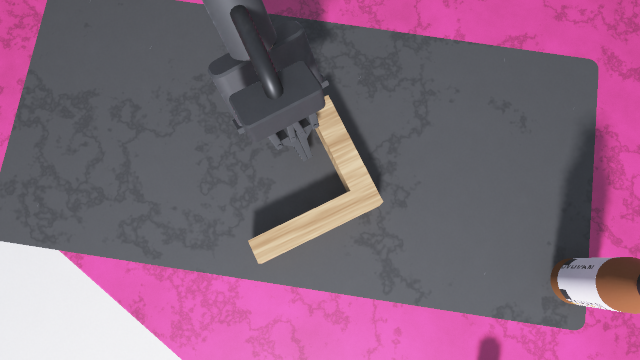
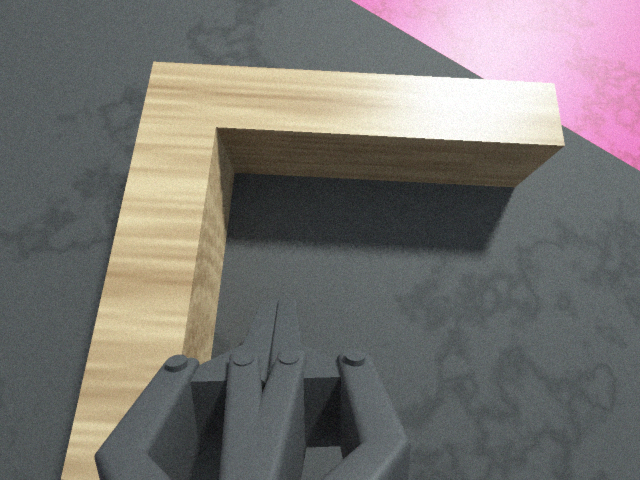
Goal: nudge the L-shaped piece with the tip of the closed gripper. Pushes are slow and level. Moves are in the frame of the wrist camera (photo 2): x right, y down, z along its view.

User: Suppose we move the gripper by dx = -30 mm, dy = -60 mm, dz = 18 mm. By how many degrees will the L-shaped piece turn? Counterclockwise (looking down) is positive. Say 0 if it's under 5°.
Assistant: -29

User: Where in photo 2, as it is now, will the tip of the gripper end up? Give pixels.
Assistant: (204, 156)

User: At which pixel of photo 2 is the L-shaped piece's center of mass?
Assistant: (279, 190)

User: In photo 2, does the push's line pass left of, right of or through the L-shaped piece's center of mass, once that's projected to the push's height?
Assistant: Left of it

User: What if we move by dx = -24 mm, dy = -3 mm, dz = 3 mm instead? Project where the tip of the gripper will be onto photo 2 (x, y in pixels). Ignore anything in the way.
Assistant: (207, 315)
